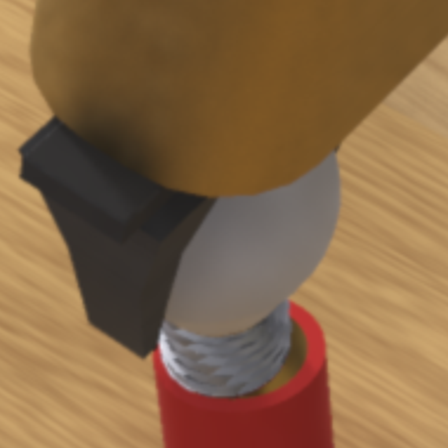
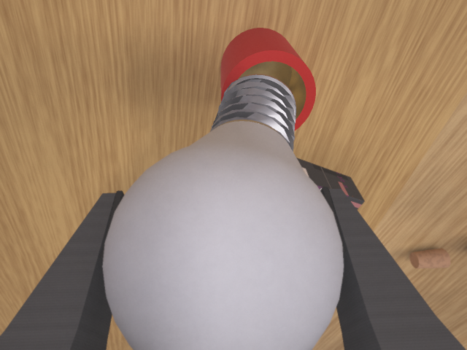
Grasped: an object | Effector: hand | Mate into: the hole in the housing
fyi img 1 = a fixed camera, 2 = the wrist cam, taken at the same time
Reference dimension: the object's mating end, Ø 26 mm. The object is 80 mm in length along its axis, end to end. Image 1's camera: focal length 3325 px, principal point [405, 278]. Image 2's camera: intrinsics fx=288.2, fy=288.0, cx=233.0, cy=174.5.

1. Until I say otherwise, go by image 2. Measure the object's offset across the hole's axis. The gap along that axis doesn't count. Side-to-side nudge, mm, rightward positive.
3.6 mm
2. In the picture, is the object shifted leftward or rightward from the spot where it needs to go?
It's shifted leftward.
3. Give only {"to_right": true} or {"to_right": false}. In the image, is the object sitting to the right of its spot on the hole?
{"to_right": false}
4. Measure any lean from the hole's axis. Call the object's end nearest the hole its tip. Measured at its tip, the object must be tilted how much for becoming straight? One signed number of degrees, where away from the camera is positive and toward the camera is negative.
+5°
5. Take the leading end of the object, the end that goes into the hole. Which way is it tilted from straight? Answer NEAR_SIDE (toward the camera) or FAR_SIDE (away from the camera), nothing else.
NEAR_SIDE
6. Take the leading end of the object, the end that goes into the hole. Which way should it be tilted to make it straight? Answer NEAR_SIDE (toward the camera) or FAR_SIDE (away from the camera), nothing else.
FAR_SIDE
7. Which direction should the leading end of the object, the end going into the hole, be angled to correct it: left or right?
left
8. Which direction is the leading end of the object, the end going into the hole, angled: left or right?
right
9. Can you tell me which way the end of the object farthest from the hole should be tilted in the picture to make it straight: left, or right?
Right
